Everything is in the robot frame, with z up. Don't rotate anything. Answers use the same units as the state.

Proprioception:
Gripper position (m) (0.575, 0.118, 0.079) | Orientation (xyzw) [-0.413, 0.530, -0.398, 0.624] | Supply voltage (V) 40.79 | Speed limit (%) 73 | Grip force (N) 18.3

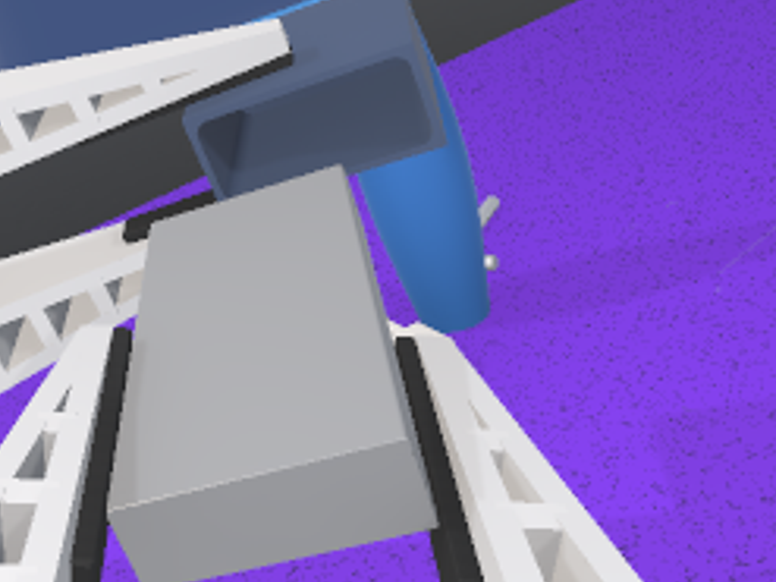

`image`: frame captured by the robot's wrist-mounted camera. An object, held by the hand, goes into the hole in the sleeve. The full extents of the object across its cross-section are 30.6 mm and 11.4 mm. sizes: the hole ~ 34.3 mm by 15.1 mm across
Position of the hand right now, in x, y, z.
(0.575, 0.118, 0.079)
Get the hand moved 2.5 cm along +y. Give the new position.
(0.575, 0.143, 0.079)
